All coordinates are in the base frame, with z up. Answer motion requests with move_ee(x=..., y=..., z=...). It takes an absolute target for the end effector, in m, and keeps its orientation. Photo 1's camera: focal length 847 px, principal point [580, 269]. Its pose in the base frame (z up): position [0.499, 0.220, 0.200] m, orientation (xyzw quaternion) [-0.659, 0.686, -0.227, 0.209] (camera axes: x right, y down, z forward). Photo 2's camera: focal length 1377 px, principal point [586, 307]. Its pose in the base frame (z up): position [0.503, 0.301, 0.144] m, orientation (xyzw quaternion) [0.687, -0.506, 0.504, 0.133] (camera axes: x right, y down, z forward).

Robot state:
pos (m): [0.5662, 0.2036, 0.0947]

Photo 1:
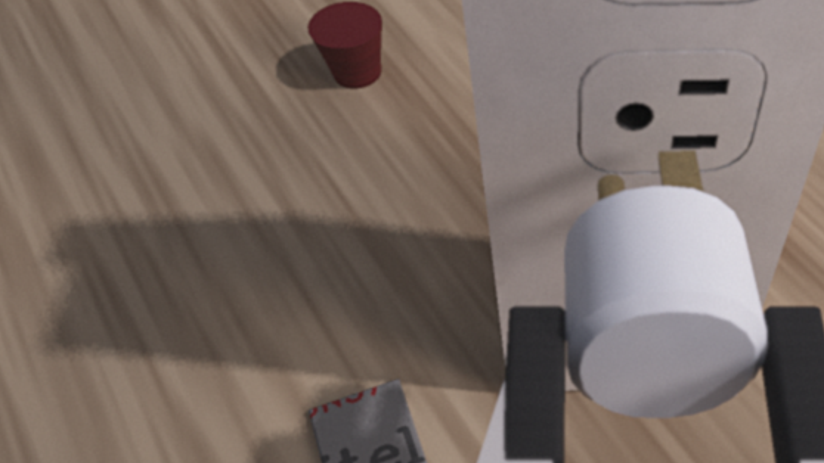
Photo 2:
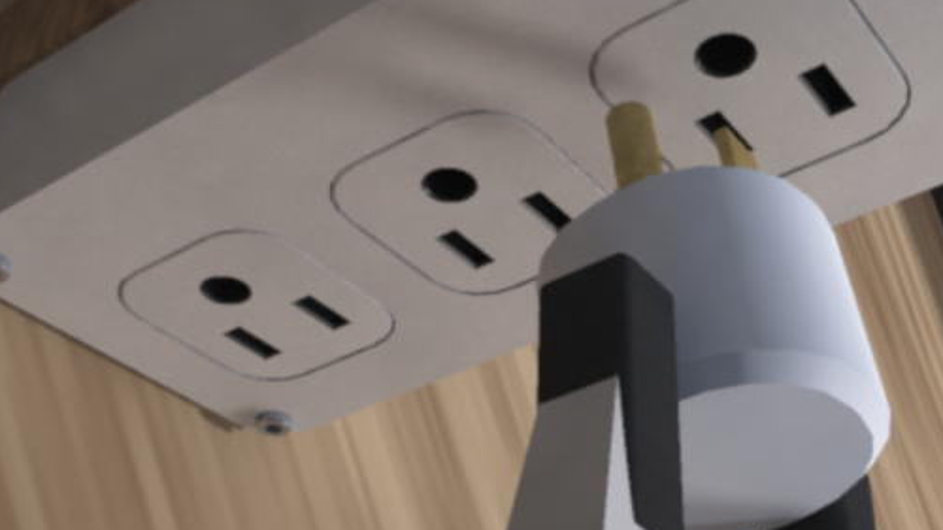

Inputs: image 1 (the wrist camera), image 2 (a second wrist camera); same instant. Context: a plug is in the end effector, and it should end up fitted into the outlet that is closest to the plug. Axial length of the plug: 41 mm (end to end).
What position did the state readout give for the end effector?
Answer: [0.5662, 0.2036, 0.0947]
